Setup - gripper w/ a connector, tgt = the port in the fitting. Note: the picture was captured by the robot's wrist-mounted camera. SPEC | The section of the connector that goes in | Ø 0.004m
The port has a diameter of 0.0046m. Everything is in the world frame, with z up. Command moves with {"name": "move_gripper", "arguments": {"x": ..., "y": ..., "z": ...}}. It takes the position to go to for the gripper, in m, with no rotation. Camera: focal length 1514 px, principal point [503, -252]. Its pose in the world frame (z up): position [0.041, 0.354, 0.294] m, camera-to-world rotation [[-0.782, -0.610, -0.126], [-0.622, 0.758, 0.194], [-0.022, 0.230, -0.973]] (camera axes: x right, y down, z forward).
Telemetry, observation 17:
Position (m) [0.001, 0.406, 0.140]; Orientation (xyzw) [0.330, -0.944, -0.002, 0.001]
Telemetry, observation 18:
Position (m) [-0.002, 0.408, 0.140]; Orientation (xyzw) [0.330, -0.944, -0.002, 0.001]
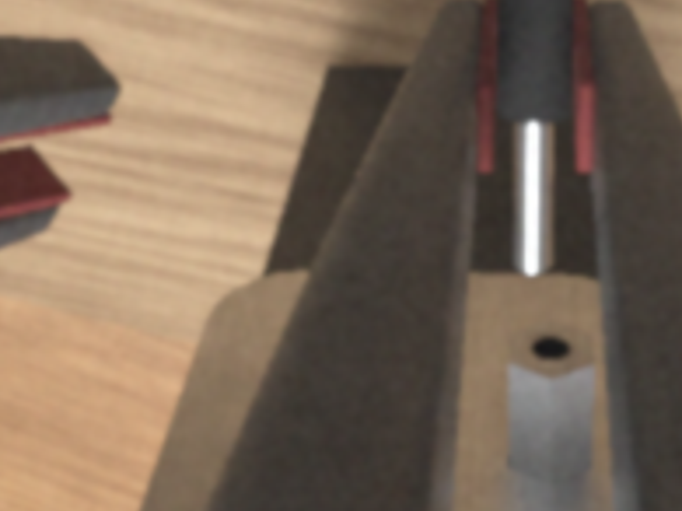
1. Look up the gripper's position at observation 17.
[0.001, 0.406, 0.140]
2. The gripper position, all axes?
[-0.002, 0.408, 0.140]
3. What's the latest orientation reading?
[0.330, -0.944, -0.002, 0.001]
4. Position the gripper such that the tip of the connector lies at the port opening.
{"name": "move_gripper", "arguments": {"x": -0.010, "y": 0.414, "z": 0.140}}
